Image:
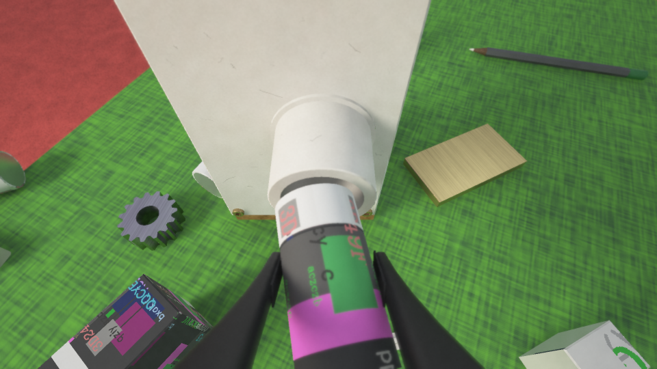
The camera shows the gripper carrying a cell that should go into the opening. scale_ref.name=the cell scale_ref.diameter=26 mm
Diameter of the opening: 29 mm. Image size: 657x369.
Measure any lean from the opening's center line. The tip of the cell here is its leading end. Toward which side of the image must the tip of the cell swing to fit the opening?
Right
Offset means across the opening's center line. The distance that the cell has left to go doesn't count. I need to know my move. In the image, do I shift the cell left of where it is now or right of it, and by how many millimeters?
Right of it, 3 mm
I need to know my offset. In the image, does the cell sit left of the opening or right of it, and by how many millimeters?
Left of it, 3 mm
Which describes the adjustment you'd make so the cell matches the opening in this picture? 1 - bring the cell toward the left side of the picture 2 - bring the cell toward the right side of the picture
2
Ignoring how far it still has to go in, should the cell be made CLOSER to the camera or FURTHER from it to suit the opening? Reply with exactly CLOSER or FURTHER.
FURTHER
